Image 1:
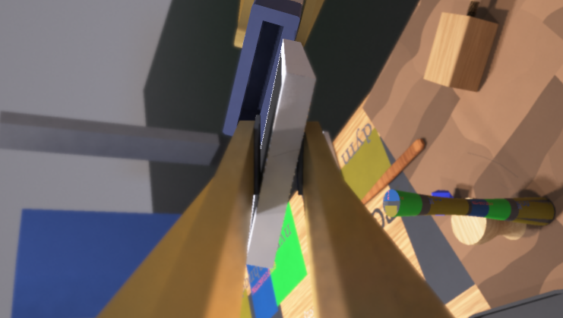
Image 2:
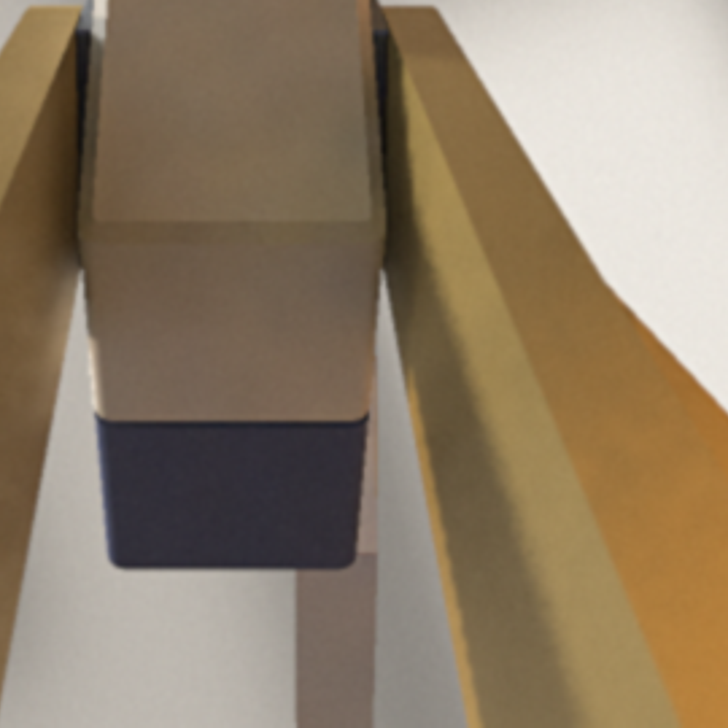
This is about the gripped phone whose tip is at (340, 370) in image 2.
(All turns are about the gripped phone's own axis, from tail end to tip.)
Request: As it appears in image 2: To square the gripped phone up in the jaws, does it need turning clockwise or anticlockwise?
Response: clockwise
